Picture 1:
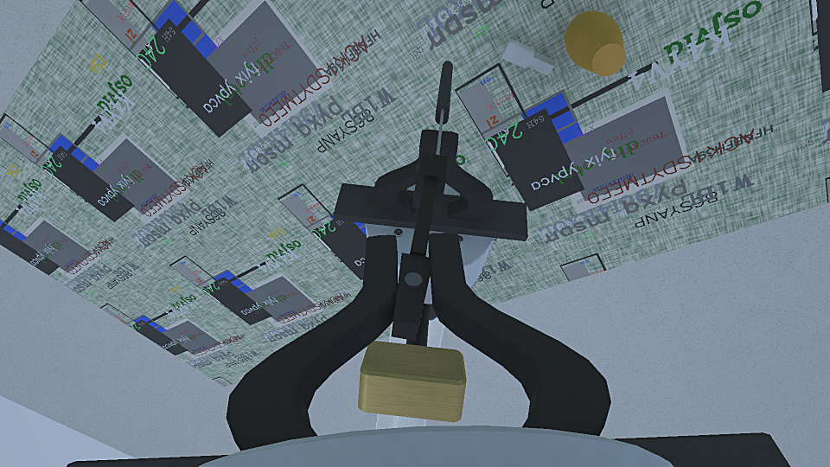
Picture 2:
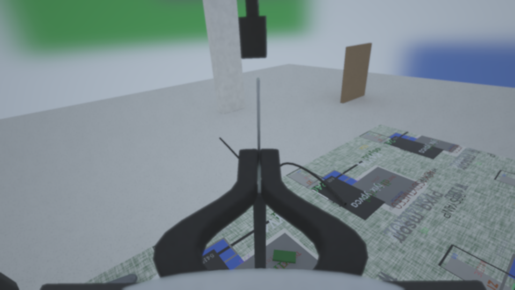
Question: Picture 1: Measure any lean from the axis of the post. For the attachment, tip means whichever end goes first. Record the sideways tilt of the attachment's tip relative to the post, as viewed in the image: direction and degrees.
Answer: Right, 2°
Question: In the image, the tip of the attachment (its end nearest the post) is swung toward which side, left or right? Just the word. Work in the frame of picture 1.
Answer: right
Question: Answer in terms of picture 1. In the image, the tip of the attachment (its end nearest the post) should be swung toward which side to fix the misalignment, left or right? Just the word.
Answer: left
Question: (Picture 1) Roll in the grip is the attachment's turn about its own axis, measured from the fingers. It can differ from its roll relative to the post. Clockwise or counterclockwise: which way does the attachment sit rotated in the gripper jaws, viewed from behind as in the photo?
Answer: Clockwise
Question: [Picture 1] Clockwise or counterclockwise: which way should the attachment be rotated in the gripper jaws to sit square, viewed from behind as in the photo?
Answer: Counterclockwise
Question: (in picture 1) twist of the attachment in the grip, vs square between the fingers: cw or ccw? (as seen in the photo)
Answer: cw
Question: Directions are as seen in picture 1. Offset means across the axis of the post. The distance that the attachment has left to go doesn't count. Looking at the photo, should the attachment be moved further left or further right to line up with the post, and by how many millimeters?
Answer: Further right, 1.2 mm
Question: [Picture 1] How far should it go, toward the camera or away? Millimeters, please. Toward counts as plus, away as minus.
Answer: -4.1 mm
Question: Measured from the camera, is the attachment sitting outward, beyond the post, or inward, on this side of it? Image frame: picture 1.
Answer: Inward
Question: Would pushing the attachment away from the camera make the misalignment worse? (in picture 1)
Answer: No
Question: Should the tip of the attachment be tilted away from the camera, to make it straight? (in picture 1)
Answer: Yes
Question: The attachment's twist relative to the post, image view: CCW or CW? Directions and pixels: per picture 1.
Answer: CW
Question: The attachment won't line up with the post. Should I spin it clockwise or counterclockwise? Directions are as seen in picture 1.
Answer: Spin it 3° counterclockwise.
